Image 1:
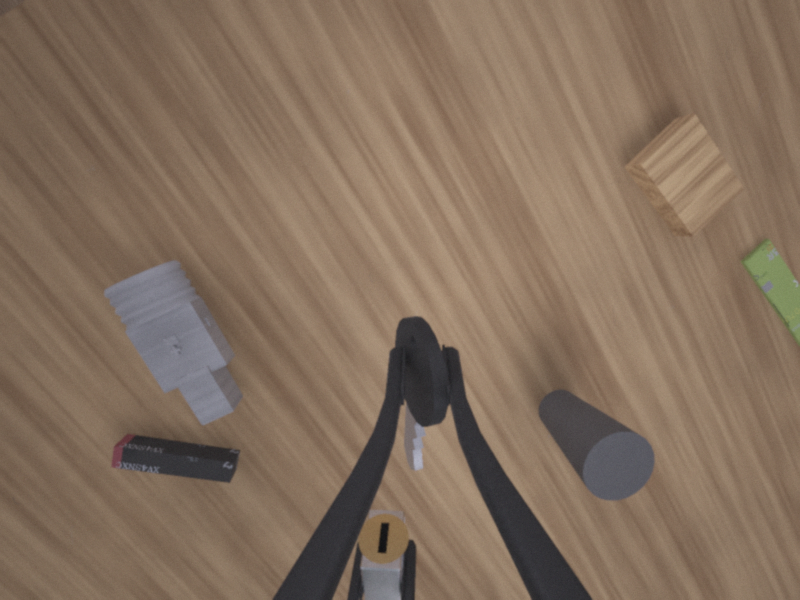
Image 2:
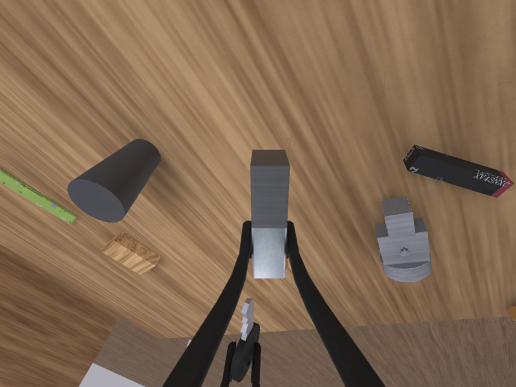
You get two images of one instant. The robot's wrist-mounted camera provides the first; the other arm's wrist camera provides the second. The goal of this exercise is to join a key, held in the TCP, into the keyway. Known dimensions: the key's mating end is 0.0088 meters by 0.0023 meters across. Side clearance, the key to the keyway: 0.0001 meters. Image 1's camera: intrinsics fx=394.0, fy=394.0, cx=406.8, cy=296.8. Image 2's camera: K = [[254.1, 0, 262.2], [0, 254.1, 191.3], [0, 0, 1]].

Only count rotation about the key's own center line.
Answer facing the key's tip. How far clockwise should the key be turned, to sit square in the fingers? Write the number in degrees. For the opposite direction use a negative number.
-21.1
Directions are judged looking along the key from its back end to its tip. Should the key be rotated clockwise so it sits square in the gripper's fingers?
yes
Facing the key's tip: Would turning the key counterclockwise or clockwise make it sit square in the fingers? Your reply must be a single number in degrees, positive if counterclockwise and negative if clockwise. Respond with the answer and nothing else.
21.1
